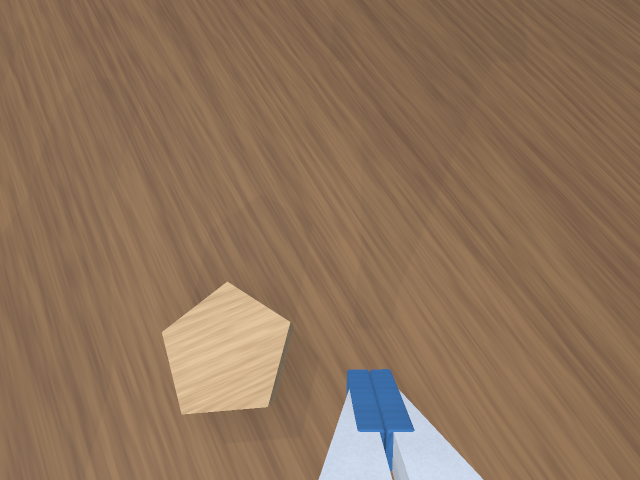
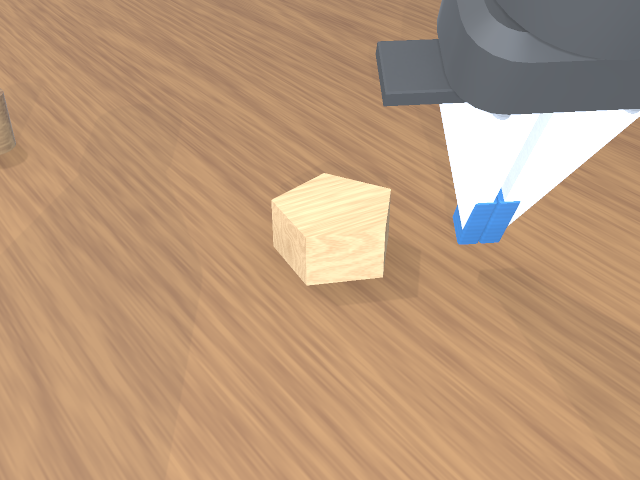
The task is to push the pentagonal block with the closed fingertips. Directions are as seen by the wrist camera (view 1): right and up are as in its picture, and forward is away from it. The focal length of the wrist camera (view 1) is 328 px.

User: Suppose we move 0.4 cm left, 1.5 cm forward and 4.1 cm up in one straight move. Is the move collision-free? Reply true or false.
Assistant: true

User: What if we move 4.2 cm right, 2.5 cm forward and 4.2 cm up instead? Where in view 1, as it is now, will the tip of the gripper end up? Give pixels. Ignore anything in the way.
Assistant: (456, 262)
